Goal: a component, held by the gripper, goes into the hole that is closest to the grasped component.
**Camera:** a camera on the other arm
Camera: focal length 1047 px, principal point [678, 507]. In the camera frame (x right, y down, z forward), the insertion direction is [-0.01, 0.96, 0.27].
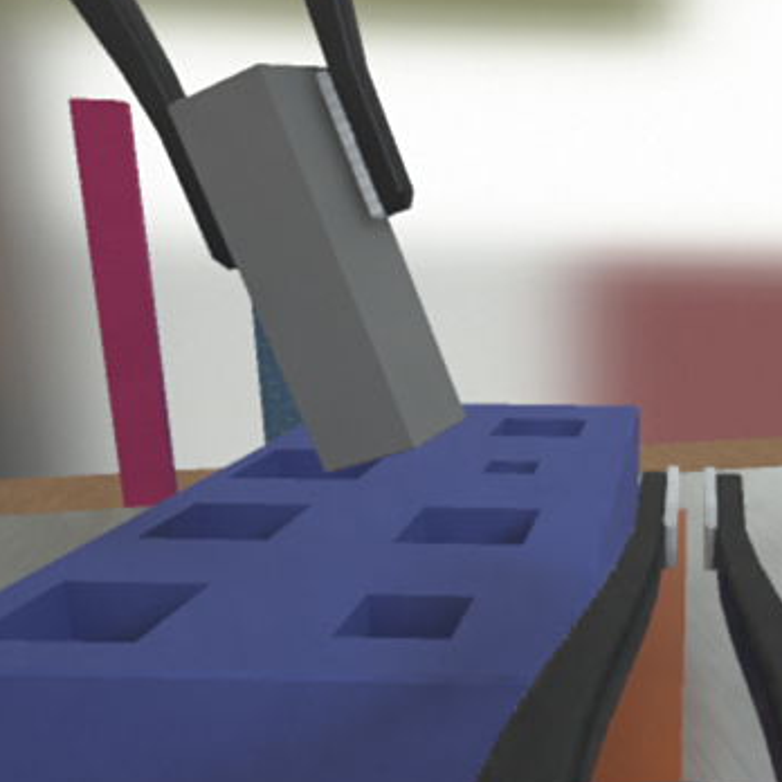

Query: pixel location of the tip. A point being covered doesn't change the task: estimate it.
[398, 445]
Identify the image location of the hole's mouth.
[406, 615]
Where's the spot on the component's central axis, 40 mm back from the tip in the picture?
[278, 153]
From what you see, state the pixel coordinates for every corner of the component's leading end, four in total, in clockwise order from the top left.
[326, 474], [383, 442], [466, 418], [415, 449]
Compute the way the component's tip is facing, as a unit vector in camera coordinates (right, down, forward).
[0.31, 0.91, 0.26]
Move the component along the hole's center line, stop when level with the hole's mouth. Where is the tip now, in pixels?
[408, 617]
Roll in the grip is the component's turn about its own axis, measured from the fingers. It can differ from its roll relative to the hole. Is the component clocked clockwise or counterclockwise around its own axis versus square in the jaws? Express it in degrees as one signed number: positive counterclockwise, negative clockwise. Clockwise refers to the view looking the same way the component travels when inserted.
-16
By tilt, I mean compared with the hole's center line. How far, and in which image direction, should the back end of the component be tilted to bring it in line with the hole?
18° to the right
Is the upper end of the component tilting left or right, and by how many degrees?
Left, 18 degrees
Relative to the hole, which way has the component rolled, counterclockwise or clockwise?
clockwise
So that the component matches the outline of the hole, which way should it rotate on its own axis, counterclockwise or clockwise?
counterclockwise
